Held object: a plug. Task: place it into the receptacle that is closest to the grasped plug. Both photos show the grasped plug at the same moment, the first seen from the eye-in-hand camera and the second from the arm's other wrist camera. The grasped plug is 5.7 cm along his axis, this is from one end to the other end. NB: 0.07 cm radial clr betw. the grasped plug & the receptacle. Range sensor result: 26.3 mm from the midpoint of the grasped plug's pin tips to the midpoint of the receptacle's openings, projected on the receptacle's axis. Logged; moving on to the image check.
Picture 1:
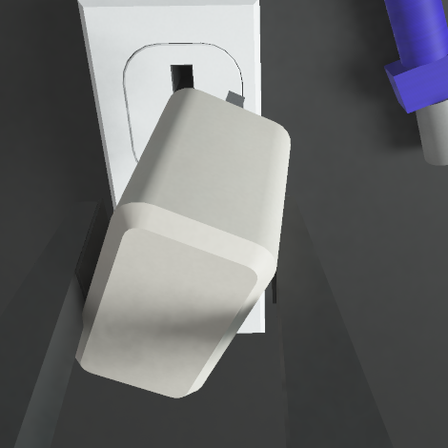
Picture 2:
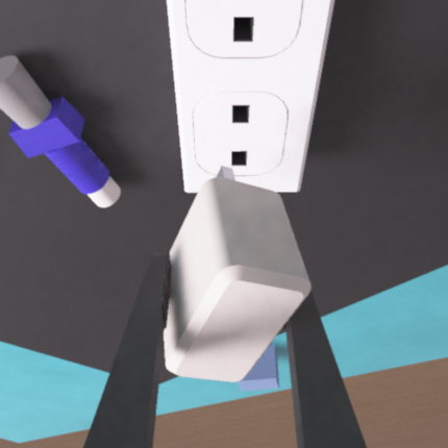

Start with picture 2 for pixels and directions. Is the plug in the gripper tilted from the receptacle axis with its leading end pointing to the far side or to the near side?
Far side
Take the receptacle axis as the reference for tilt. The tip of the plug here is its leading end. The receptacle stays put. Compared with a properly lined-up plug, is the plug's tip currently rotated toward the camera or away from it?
The tip is rotated 11° away from the camera.
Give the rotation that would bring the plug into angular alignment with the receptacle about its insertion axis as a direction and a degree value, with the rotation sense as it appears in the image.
anticlockwise 24 deg
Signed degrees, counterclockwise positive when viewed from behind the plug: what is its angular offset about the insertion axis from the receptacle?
-24
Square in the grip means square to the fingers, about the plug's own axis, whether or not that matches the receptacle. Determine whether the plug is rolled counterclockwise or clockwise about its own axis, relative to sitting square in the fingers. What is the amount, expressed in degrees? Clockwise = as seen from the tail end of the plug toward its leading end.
Clockwise, 23°
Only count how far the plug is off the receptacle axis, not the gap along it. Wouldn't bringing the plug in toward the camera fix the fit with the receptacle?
Yes
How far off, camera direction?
2.9 mm too far from the camera.
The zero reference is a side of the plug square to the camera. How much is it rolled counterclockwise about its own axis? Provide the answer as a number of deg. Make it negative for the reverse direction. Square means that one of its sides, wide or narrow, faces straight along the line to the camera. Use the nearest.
-30
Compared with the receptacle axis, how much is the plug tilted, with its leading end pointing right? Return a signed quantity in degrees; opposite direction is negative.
-7
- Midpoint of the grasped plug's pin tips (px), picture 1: (217, 139)
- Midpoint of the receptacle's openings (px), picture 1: (185, 117)
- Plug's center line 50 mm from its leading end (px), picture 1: (169, 292)
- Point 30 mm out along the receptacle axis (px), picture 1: (173, 157)
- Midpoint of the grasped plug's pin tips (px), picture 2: (210, 198)
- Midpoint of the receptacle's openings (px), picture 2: (239, 137)
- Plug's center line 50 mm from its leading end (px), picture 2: (231, 314)
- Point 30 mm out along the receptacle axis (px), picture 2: (242, 201)
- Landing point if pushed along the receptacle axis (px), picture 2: (211, 143)
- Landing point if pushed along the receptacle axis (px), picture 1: (221, 106)
